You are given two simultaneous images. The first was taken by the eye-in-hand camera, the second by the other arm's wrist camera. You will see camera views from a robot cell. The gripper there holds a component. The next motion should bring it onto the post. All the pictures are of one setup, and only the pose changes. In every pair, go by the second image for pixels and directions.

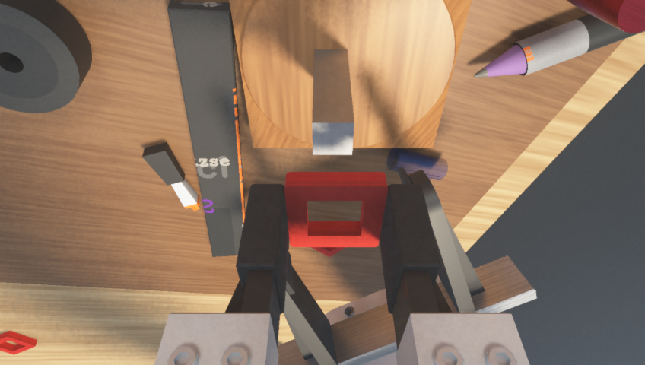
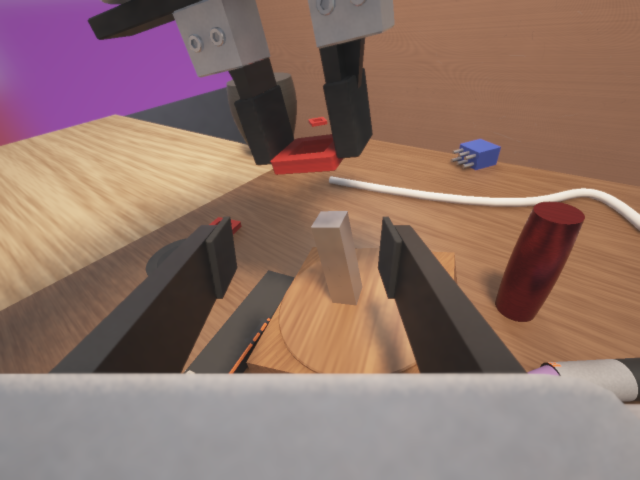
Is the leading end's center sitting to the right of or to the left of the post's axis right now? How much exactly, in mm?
0.0 mm
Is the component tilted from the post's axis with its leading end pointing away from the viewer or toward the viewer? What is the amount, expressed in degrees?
0°
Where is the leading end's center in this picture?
(315, 159)
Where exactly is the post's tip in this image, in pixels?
(329, 219)
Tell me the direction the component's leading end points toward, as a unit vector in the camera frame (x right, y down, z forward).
[0.22, 0.80, 0.56]
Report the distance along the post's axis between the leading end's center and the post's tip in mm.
25.1 mm

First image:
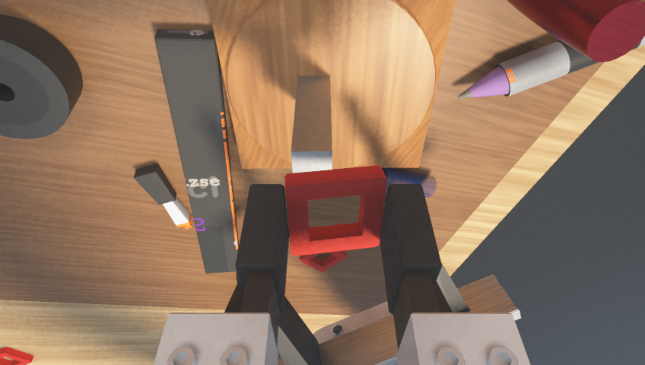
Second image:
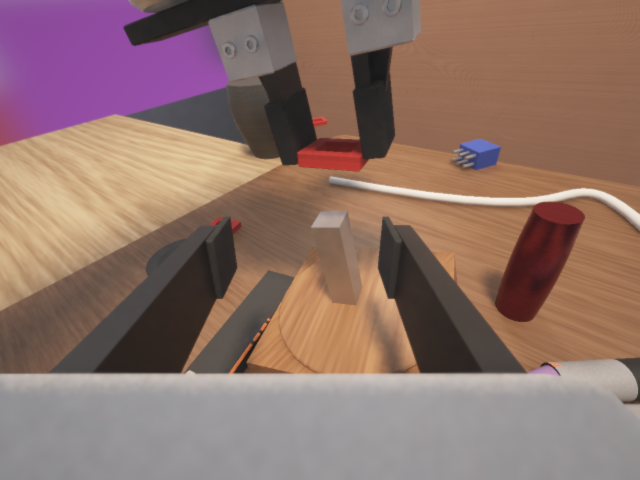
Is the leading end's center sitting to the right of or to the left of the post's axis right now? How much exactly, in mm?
right, 7.9 mm
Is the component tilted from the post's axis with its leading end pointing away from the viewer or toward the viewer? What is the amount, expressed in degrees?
toward, 3°
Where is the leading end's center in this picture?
(337, 159)
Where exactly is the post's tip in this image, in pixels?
(329, 219)
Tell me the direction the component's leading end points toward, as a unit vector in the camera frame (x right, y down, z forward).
[0.05, 0.85, 0.52]
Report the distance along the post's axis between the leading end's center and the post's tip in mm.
21.7 mm
